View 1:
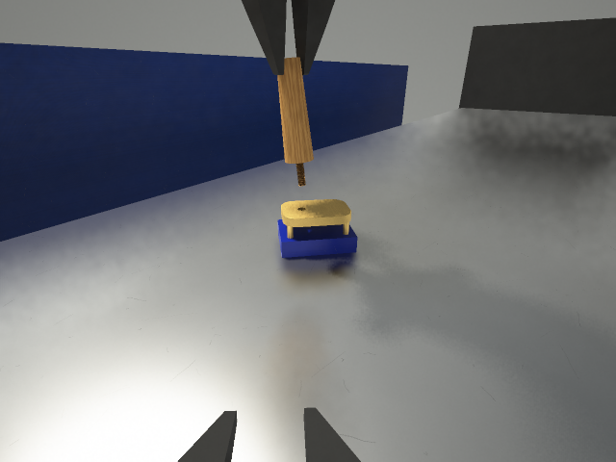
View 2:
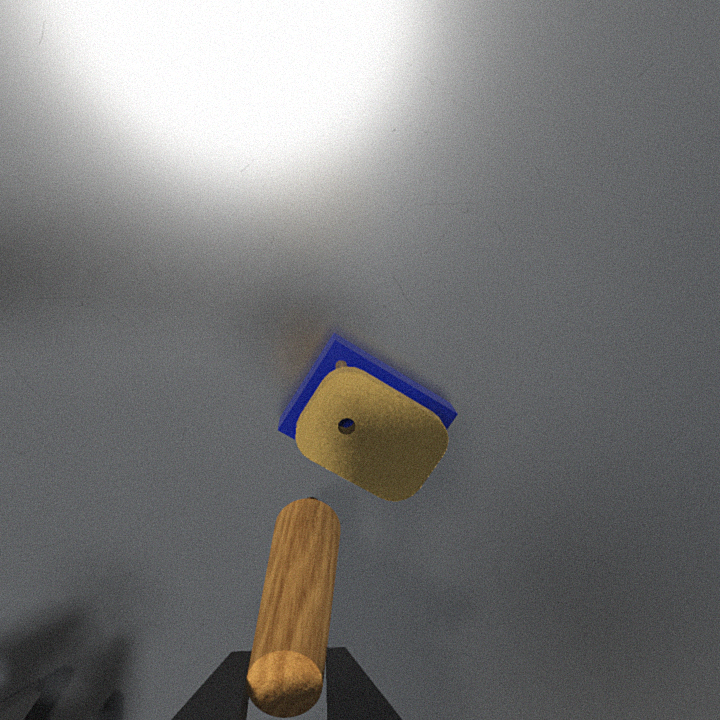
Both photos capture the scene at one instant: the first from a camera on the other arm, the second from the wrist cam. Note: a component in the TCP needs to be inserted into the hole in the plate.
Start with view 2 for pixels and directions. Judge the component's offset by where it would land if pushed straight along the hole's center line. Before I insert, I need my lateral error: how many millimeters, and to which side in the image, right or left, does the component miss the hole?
15 mm, left
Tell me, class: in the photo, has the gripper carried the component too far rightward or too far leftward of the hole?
It has carried it too far leftward.
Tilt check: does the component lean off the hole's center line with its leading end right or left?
right
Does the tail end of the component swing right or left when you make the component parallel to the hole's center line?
right
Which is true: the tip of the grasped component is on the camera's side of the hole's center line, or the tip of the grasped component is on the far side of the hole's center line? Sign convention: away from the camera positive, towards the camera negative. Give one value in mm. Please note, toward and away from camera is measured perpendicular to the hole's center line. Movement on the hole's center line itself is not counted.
17
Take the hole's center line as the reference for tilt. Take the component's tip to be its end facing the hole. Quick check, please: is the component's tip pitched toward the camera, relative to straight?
No
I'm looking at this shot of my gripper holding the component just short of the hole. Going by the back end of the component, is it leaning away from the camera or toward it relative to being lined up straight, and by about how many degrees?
Toward the camera, 5°
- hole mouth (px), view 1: (301, 209)
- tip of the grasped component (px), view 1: (302, 185)
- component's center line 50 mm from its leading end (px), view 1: (294, 116)
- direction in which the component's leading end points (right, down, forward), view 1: [0.09, 0.91, 0.40]
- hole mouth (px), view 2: (346, 426)
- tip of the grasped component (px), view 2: (311, 504)
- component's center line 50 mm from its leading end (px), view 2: (299, 583)
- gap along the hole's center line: 29 mm
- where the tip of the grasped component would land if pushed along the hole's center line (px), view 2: (311, 468)
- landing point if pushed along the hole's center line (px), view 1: (302, 219)
